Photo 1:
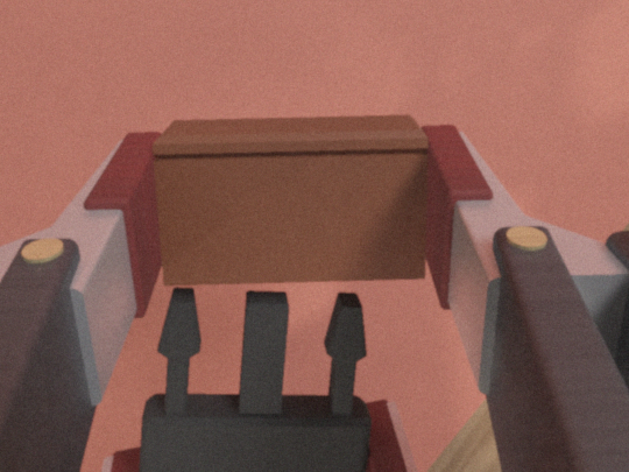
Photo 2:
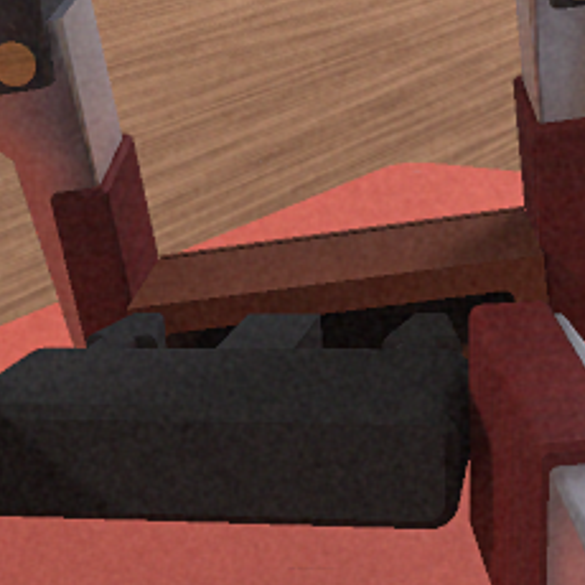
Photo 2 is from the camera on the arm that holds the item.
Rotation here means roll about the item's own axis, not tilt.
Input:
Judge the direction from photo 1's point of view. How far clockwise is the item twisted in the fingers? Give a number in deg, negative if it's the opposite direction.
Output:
-1
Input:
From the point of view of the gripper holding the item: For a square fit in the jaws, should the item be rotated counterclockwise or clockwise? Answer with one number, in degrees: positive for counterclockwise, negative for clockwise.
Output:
1
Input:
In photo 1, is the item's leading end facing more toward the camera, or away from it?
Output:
toward
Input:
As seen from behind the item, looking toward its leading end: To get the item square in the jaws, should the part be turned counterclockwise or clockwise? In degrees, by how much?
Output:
1° counterclockwise
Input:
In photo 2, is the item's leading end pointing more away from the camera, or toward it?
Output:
away
